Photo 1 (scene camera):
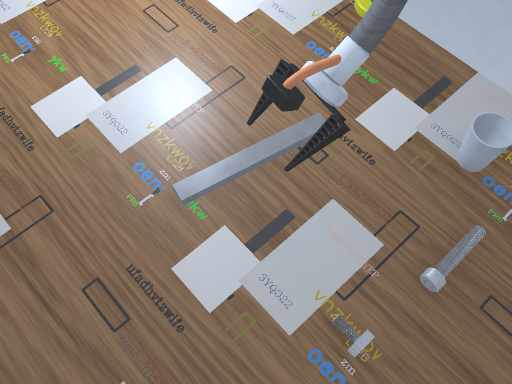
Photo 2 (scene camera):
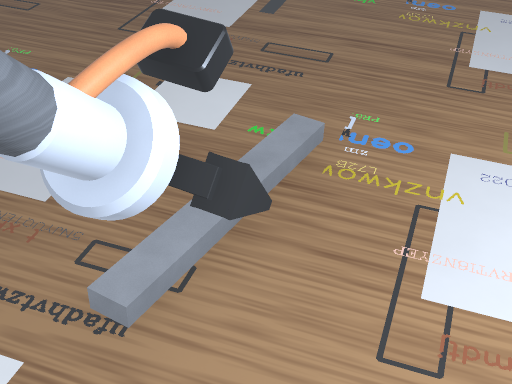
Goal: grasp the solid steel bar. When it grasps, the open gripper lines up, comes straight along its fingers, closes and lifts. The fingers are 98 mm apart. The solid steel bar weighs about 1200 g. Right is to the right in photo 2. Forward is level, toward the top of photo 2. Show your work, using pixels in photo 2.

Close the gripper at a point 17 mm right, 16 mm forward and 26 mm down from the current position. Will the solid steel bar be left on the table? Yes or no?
Open fingertips: (175, 180) and (285, 218)
Their height above the table: 8 mm
Way in: clear.
The fingers overlap it by 20 mm from their tips.
Width at the pads: 32 mm
Once gripped, the pads press on it head-on.
Weight: about 1200 g
Center of mass: (227, 199)
The pads can hold that.
Answer: No
